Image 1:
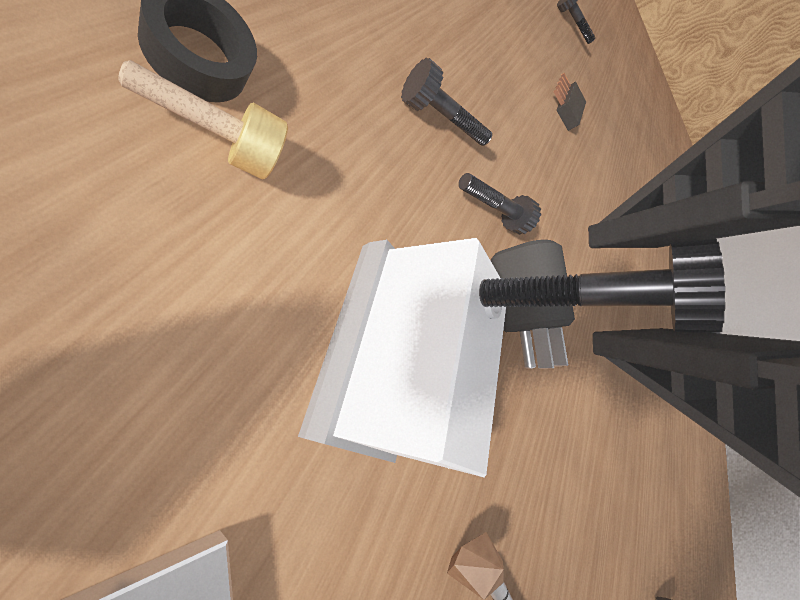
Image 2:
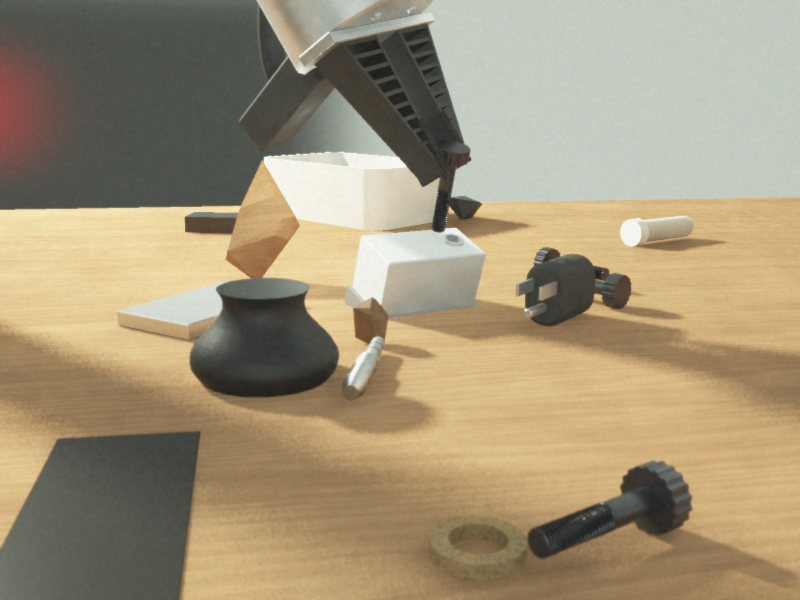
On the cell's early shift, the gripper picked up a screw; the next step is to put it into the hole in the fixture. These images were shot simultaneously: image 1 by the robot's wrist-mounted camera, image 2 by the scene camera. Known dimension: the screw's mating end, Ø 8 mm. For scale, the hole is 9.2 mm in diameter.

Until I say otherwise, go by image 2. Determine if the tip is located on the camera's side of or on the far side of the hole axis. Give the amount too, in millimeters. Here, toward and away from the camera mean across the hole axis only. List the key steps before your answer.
Image 2: tip at (438, 229), hole at (453, 238)
Image 1: tip at (484, 293), hole at (496, 298)
Let g be the gap along the axis, d the offset away from image 2's camera, and s the offset to the right in image 2
s ≈ -9.3 mm
In image 2 it looks 2.8 mm out along the axis: 0.91 g + 0.42 d = 2.8
In image 1 it looks -1.6 mm across the axis (down is positive): -0.91 d - 0.42 s = -1.6
Solving: g = 0.3 mm, d = 6.1 mm
=> far side, 6.1 mm
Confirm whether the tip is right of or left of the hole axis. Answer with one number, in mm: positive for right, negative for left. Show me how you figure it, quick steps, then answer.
Tip at (438, 229), hole at (453, 238)
Gap along the axis ≈ 0.3 mm
Pushed straight in, it lands at (437, 230)
Its miss has a component of 17.1 px left
Scale that way ≈ 1.84 px/mm
Offset = 17.1 / 1.84 = 9.3 mm
=> -9.3
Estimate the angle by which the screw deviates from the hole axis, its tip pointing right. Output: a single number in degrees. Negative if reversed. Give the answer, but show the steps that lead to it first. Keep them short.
Tip at (438, 229)
30 mm back along its center line: (446, 178)
If it were straight, that would be at (448, 179)
The difference has a component of 1.8 px left
At about 1.89 px/mm, that's 1.8 / 1.89 = 1.0 mm
Its tail end leans asin(1.0 / 30) = 2° that way, so its tip points right
=> 2
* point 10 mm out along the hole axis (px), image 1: (530, 297)
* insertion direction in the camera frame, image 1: [-0.83, 0.05, 0.56]
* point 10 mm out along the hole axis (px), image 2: (457, 221)
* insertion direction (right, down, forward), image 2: [-0.17, 0.85, 0.49]
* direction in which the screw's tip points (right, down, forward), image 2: [-0.14, 0.86, 0.49]
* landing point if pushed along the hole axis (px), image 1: (483, 293)
